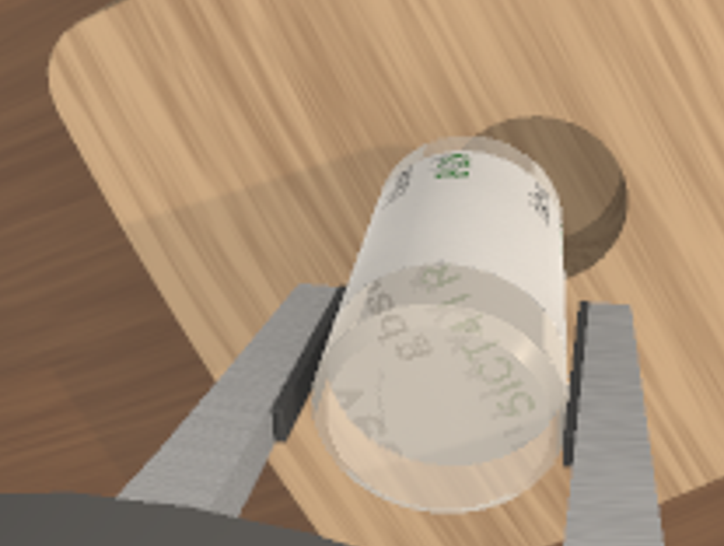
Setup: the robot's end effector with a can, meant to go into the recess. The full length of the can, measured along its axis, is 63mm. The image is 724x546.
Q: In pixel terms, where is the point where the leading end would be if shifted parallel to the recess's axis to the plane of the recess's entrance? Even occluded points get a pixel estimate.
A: (472, 201)
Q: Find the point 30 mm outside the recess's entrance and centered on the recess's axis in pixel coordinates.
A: (532, 278)
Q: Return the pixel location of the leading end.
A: (470, 216)
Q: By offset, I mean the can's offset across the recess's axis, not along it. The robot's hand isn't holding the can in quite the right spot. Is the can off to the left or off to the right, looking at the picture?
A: It's off to the left.
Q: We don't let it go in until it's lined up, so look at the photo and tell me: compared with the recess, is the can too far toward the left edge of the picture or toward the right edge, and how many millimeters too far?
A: Toward the left edge, 10 mm
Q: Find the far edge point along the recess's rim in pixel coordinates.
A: (526, 283)
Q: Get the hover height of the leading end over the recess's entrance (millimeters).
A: 6
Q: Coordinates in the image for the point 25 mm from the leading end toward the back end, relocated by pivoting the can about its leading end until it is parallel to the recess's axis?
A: (458, 282)
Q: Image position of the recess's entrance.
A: (535, 202)
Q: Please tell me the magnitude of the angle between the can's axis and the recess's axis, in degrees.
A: 0
